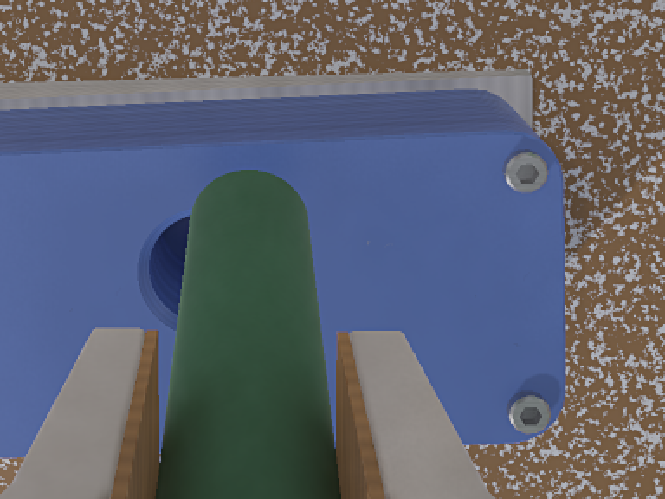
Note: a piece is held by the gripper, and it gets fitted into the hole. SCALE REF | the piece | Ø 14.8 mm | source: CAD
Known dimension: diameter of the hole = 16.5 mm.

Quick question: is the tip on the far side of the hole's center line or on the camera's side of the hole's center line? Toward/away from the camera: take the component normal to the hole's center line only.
camera's side

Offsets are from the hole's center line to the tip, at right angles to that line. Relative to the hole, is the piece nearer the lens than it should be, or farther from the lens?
Nearer

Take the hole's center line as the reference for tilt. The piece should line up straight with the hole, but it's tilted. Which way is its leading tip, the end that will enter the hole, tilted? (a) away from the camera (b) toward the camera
b

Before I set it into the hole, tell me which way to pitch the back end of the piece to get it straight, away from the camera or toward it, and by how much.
Toward the camera by 5.0°
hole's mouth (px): [206, 273]
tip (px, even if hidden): [249, 219]
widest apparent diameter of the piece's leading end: 97 px
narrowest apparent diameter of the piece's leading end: 89 px
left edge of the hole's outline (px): [147, 270]
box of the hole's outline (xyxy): [147, 217, 265, 328]
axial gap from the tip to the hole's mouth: 12 mm
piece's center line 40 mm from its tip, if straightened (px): [250, 410]
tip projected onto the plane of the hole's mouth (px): [249, 185]
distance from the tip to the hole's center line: 14 mm
